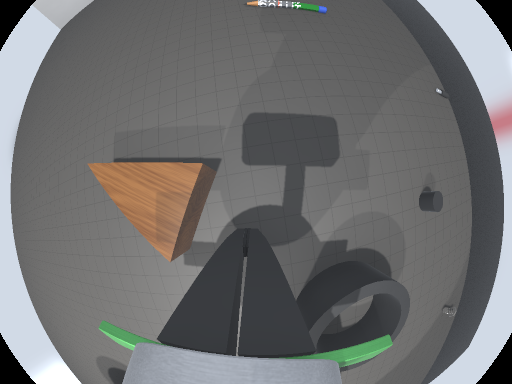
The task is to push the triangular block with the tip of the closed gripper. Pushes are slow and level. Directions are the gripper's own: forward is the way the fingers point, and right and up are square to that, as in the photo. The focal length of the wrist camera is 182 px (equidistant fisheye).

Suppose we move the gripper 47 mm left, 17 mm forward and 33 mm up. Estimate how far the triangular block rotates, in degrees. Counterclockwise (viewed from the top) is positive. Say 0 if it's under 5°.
10

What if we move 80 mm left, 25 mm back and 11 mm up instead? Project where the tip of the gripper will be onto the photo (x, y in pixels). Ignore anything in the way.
[136, 236]

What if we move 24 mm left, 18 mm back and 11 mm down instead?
[214, 259]

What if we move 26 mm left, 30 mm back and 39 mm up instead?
[192, 208]

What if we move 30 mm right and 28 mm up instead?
[290, 200]
